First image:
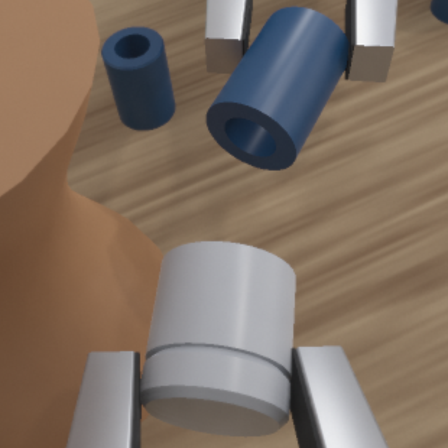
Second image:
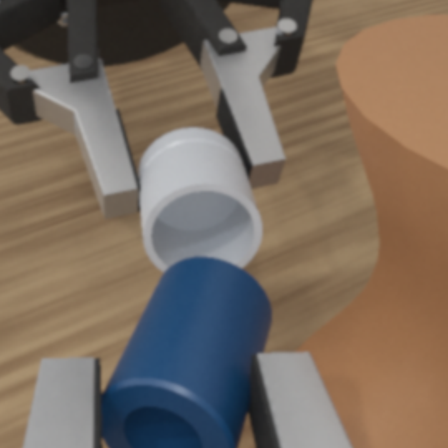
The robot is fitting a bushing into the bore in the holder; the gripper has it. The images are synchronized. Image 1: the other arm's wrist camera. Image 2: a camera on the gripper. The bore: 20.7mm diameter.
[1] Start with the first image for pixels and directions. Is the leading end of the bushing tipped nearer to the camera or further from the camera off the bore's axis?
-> further
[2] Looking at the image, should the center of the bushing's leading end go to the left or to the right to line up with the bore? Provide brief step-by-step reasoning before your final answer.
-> Leading end at (249, 137), bore at (227, 273)
Gap along the axis ≈ 27.0 mm
Pushed straight in, it lands at (236, 262)
Its miss has a component of 7.8 px to the right
Scale that way ≈ 5.72 px/mm
Offset = 7.8 / 5.72 = 1.4 mm
=> left
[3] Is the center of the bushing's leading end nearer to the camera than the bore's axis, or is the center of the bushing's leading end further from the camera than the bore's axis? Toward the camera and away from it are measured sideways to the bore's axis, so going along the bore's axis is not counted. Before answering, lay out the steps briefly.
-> The first image: leading end at (249, 137), bore at (227, 273)
The second image: leading end at (213, 306), bore at (202, 234)
Let g be the gap along the axis, d the offset away from the first image's camera, and s the offset to the right in the first image
s ≈ 1.4 mm
In the first image it looks 26.5 mm out along the axis: 0.91 g - 0.42 d = 26.5
In the second image it looks 11.8 mm out along the axis: 0.59 g + 0.8 d - 0.11 s = 11.8
Solving: g = 26.9 mm, d = -4.9 mm
=> nearer
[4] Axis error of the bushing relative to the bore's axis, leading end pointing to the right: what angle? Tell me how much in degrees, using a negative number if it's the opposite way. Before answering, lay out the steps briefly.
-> Leading end at (249, 137)
20 mm back along its center line: (291, 68)
If it were straight, that would be at (257, 62)
The difference has a component of 34.2 px to the right
At about 4.76 px/mm, that's 34.2 / 4.76 = 7.2 mm
Its back end leans asin(7.2 / 20) = 21° that way, so its leading end points to the left
=> -21
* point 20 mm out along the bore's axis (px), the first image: (238, 179)
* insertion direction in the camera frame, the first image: [-0.15, 0.81, -0.57]
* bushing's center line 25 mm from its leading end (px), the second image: (170, 418)
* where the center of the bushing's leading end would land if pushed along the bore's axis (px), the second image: (195, 215)
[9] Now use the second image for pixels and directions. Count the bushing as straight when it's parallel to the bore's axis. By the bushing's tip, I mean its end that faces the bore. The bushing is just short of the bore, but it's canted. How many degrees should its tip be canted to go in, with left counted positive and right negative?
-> +21°
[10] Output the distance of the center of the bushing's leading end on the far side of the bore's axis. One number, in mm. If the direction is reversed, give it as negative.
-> -5.0
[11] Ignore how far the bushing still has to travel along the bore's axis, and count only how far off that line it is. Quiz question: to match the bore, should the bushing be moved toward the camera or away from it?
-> Away from it
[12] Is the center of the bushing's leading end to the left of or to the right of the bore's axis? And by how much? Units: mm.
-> left, 0.7 mm
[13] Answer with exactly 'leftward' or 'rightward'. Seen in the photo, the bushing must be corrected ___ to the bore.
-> rightward
